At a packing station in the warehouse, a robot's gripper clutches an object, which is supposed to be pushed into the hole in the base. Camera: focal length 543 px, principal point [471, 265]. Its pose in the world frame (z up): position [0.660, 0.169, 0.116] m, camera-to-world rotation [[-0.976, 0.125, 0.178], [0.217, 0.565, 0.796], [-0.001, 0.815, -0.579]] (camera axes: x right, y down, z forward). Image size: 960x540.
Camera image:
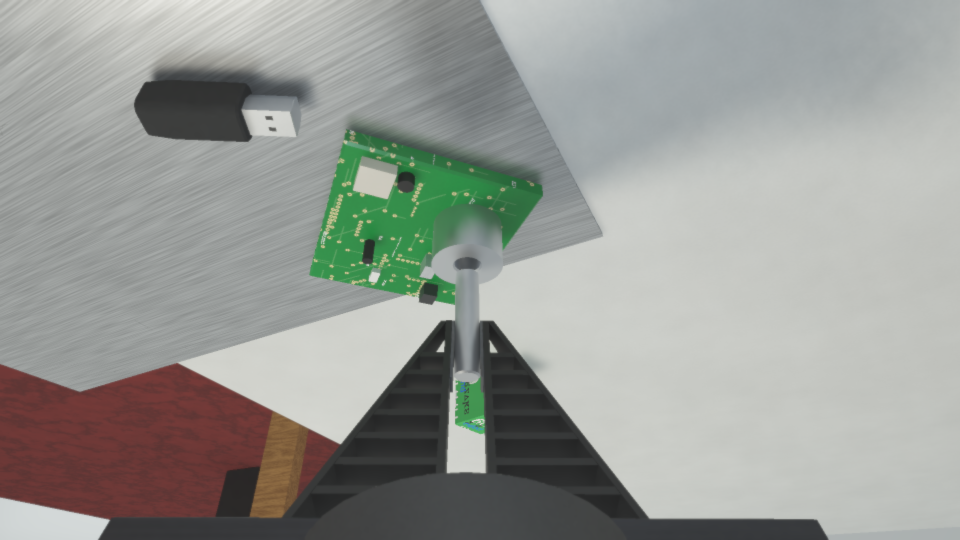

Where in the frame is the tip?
[467, 274]
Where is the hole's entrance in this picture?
[467, 265]
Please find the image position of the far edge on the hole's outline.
[467, 272]
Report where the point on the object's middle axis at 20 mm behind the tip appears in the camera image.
[467, 333]
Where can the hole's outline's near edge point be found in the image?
[467, 258]
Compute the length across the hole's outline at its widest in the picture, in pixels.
25
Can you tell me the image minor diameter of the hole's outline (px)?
15
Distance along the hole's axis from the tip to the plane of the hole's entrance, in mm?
3.3 mm
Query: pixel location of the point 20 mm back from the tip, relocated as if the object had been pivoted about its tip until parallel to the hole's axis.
[466, 333]
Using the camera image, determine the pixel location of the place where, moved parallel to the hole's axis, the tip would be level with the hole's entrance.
[467, 265]
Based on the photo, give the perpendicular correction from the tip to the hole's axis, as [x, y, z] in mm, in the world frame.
[0.0, 0.2, 0.0]
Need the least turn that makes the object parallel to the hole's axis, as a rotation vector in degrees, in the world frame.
[0, 0, 0]
